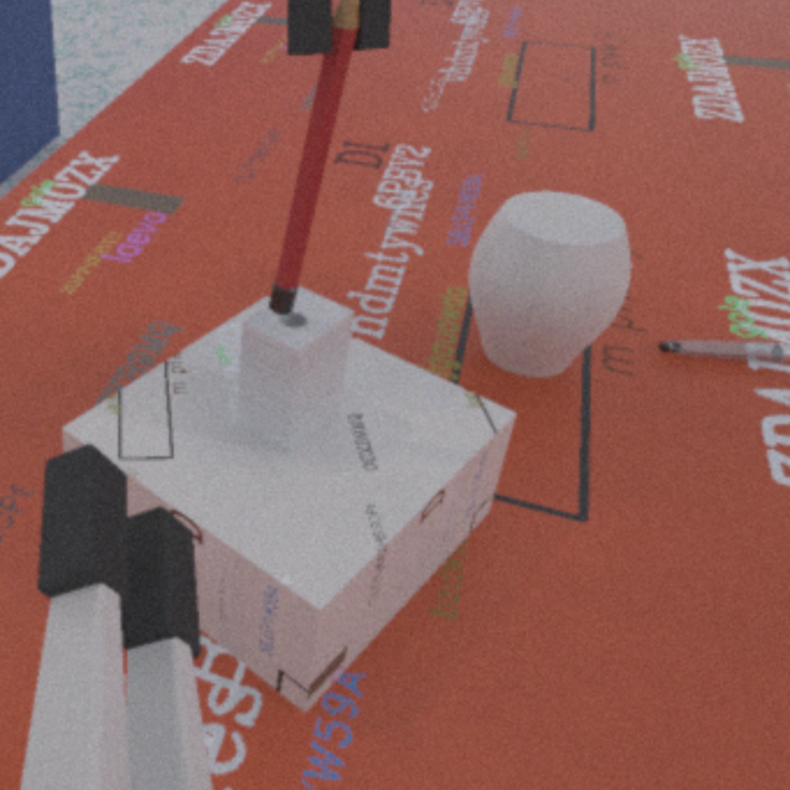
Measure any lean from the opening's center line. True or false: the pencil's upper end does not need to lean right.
true

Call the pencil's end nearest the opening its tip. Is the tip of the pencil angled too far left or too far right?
Too far left

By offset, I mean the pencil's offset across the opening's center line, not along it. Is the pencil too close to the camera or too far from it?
Too close

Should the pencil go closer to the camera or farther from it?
Farther

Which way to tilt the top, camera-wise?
Away from the camera.

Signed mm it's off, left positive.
4.2 mm

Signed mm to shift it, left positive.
-4.2 mm

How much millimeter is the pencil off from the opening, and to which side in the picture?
4.2 mm to the left
